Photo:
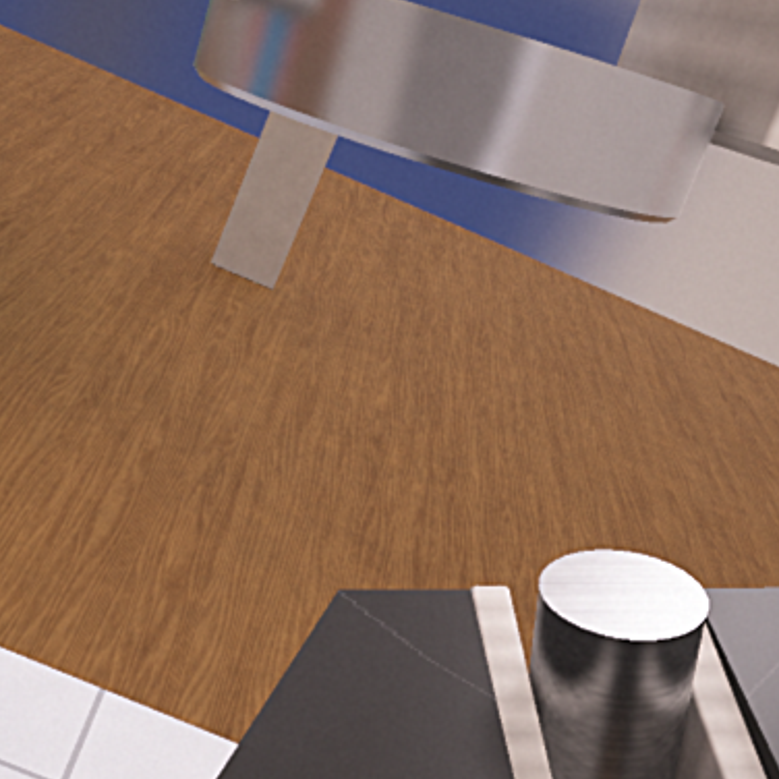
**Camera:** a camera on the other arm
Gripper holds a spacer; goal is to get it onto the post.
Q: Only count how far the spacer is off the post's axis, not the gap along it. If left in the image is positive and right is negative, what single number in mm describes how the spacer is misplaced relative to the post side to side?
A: +10.0 mm
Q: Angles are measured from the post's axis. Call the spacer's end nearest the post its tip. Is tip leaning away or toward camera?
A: toward
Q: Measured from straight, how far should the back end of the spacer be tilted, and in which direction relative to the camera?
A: 10°, toward the camera
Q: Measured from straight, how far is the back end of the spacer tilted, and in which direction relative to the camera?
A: 10°, away from the camera
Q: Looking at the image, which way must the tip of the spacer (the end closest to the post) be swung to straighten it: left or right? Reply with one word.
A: right
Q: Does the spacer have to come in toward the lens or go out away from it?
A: out
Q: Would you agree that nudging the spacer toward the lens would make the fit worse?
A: Yes
